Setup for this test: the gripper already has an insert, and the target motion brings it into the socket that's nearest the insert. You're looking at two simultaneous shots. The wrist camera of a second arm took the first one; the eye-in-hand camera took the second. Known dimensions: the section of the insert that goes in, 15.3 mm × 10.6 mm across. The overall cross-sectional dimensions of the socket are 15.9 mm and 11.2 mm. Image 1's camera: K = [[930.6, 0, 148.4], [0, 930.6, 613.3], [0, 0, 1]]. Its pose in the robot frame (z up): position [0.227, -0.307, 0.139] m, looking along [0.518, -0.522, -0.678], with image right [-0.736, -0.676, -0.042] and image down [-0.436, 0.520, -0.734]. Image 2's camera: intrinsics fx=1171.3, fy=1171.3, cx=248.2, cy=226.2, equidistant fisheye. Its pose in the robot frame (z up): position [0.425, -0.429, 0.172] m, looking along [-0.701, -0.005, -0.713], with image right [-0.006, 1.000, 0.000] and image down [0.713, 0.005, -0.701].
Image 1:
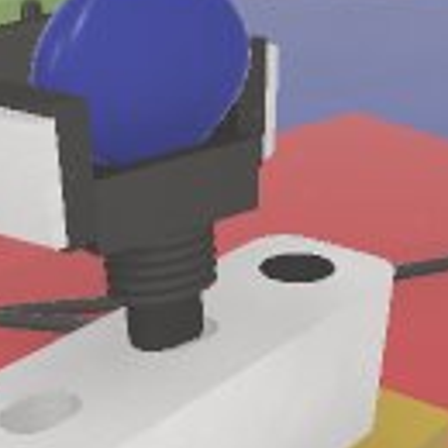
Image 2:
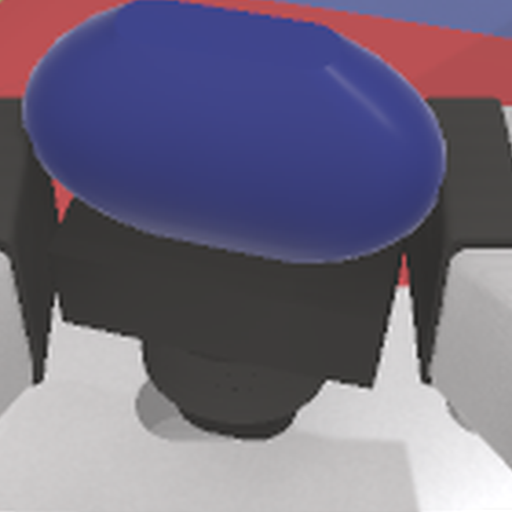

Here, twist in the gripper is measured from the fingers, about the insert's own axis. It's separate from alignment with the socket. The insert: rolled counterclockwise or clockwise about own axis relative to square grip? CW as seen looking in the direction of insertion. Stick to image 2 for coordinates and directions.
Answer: clockwise
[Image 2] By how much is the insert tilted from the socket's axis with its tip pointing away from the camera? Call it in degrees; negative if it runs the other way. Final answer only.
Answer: 4.2
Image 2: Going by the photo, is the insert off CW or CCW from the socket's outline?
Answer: It's off 14.8° CW.
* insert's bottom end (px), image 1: (166,337)
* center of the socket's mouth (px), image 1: (182,331)
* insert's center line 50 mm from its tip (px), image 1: (141,37)
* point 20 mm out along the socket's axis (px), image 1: (180,228)
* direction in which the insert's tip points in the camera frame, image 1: [0.09, 0.77, 0.63]
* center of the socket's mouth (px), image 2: (199,403)
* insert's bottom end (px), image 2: (236,401)
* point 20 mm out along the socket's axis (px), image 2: (194,296)
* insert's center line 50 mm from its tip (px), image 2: (228,103)
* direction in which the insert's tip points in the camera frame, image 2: [0.01, 0.65, 0.76]
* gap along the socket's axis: 0.6 mm
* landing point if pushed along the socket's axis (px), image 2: (236,404)
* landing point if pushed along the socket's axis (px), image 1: (166,339)
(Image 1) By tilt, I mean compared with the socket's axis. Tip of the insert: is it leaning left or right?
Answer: Right.
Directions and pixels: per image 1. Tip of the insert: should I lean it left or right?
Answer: Left.
